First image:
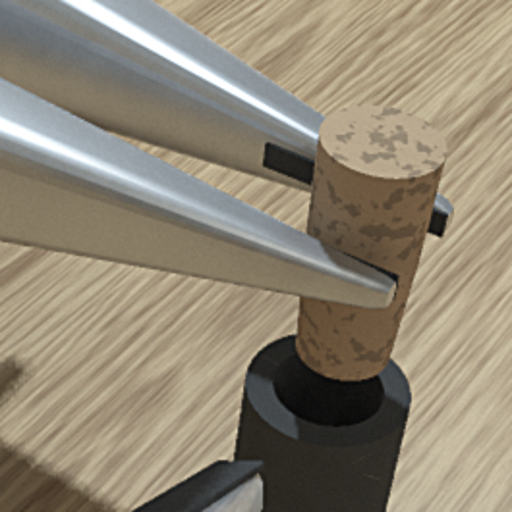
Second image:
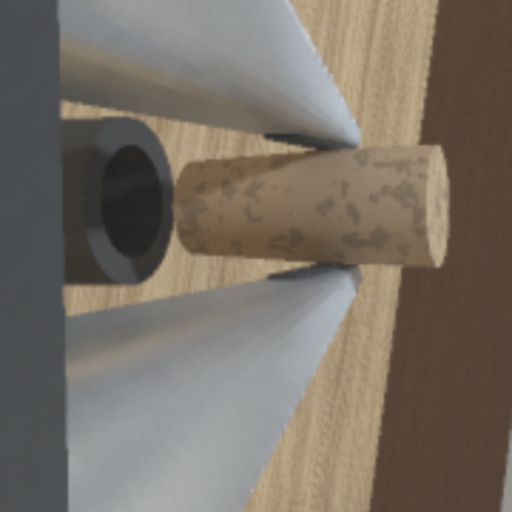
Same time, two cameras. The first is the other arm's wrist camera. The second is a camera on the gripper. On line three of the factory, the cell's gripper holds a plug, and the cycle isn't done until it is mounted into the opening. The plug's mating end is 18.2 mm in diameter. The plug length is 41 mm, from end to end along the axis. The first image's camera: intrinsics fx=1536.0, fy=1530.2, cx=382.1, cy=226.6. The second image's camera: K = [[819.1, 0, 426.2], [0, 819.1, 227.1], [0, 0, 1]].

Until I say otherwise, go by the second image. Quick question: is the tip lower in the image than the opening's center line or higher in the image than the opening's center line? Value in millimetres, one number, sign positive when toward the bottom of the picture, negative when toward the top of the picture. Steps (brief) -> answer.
Tip at (196, 207), opening at (133, 201)
Gap along the axis ≈ 10.6 mm
Pushed straight in, it lands at (138, 208)
Its miss has a component of 6.8 px toward the bottom of the picture
Scale that way ≈ 5.9 px/mm
Offset = 6.8 / 5.9 = 1.2 mm
Answer: 1.2
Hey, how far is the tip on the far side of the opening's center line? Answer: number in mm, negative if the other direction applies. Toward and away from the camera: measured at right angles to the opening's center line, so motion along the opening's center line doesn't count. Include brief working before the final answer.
The second image: tip at (196, 207), opening at (133, 201)
The first image: tip at (343, 347), opening at (328, 387)
Let g be the gap along the axis, d the offset away from the second image's camera, and s the offset downward in the second image
s ≈ 1.1 mm
In the second image it looks 9.9 mm out along the axis: 0.86 g + 0.51 d = 9.9
In the first image it looks 1.1 mm across the axis (right is positive): 0.95 d - 0.32 s = 1.1
Solving: g = 10.6 mm, d = 1.5 mm
Answer: 1.5
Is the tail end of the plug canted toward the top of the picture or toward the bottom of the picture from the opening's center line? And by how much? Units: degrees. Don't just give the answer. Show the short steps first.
Tip at (196, 207)
30 mm back along its center line: (368, 206)
If it were straight, that would be at (368, 206)
The difference has a component of 0.0 px toward the top of the picture
At about 6.21 px/mm, that's 0.0 / 6.21 = 0.0 mm
Its tail end leans asin(0.0 / 30) = 0° that way
Answer: 0°
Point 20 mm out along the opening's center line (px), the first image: (345, 296)
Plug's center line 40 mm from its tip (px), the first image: (381, 148)
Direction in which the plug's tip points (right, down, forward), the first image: [-0.16, 0.79, 0.59]
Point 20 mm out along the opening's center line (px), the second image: (244, 200)
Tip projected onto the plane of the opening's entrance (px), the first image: (334, 394)
